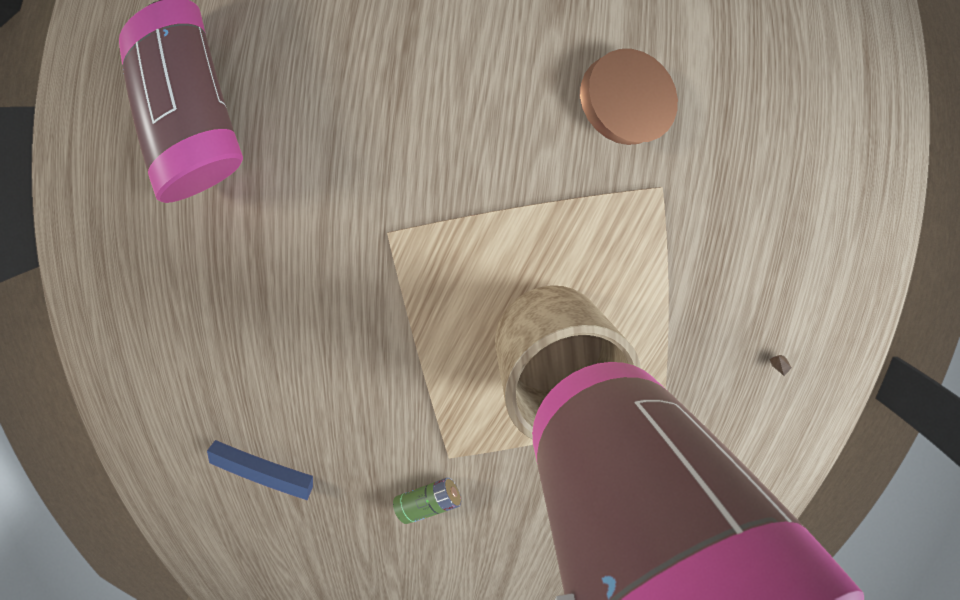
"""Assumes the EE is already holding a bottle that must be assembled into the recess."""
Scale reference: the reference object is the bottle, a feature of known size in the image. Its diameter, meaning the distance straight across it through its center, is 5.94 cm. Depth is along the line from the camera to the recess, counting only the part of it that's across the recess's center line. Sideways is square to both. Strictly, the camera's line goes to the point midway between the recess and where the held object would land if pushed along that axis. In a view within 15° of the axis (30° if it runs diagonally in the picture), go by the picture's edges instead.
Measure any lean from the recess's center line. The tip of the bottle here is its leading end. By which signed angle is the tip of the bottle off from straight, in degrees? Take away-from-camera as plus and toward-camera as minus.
+8°
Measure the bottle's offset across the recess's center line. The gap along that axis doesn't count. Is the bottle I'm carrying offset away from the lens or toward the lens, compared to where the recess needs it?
It's offset toward the lens.
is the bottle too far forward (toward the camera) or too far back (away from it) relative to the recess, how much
too far forward, 3.2 mm
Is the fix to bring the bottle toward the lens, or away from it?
Away from the lens, 3.2 mm.
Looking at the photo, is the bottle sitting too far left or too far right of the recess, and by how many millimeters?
Too far right, 3.3 mm
